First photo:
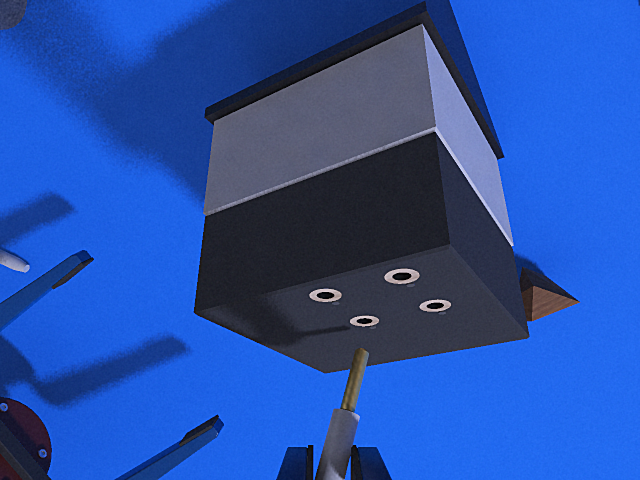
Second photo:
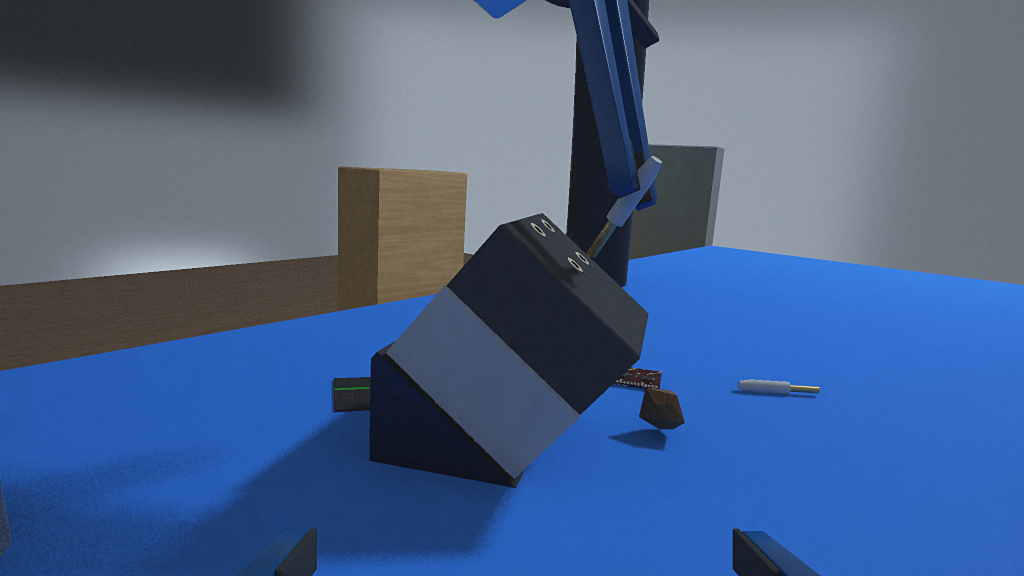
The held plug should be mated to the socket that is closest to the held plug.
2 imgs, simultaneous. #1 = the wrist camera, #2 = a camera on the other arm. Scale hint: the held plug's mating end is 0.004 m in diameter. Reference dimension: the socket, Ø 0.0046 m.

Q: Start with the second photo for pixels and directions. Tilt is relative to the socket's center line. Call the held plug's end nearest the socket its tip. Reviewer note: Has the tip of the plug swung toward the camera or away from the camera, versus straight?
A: The tip has swung 14° away from the camera.
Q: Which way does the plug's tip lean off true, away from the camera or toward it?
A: Away
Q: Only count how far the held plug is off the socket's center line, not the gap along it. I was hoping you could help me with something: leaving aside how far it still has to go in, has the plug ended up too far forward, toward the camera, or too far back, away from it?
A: forward
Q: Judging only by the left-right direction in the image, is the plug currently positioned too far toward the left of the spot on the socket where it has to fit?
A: No
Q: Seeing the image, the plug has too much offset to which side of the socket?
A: The right
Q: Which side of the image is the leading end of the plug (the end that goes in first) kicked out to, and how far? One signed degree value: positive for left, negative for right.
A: -8°
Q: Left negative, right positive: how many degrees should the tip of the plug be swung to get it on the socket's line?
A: -8°
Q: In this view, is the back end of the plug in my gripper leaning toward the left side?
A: Yes
